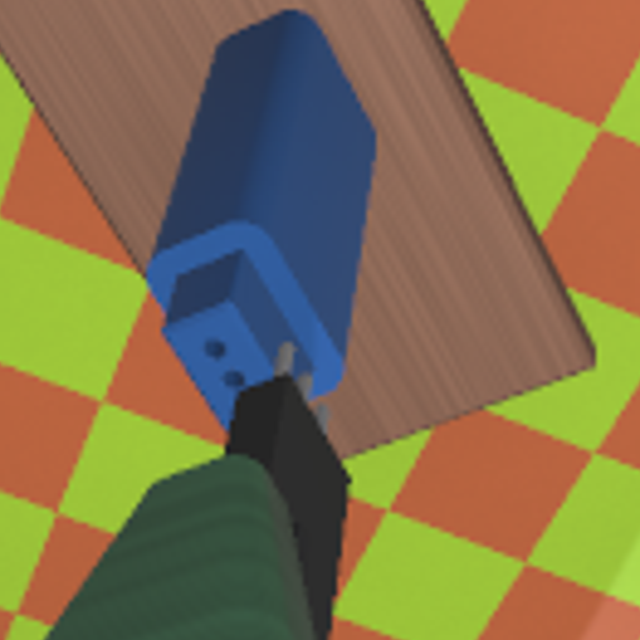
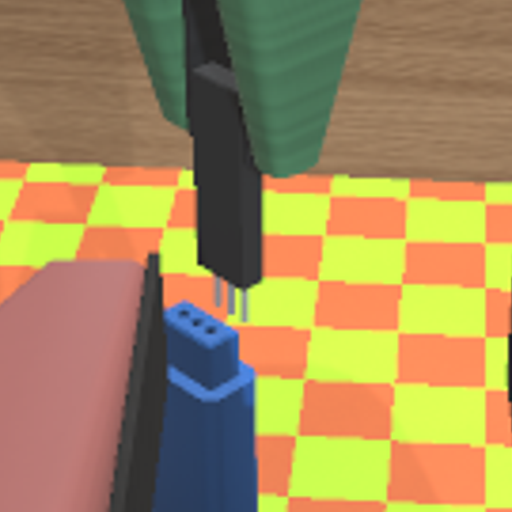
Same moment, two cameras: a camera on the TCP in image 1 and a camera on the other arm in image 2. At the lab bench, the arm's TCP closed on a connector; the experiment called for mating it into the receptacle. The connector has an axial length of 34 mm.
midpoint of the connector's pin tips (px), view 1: (304, 379)
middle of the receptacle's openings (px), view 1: (233, 380)
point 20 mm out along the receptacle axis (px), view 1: (189, 577)
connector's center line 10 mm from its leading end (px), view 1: (288, 472)
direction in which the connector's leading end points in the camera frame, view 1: [0.11, -0.64, 0.76]
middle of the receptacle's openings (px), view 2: (196, 321)
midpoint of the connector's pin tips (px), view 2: (231, 312)
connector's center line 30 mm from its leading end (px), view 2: (226, 103)
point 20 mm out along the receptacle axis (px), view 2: (191, 185)
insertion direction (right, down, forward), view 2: [-0.01, 0.83, 0.56]
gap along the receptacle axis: 0.2 mm
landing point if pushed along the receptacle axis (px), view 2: (231, 313)
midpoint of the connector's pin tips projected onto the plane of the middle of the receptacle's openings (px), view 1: (304, 378)
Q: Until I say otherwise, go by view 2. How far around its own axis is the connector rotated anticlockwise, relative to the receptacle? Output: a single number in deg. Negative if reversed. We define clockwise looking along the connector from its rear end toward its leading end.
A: -1
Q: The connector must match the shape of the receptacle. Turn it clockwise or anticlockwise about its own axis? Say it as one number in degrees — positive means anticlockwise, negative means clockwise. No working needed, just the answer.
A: 1
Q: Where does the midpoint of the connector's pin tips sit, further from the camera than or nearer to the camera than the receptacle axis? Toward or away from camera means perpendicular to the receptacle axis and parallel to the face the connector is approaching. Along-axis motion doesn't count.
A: further
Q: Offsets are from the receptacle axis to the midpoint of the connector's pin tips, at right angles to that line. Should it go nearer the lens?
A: Yes
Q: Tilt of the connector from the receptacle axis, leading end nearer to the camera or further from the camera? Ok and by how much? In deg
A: 0°
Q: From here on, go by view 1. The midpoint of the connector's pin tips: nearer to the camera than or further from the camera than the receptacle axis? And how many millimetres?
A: nearer, 1.3 mm
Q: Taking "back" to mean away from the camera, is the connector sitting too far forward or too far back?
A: too far forward
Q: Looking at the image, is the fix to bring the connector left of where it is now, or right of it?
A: The fix is to bring it left.
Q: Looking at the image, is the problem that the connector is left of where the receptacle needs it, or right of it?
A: It's right of it.
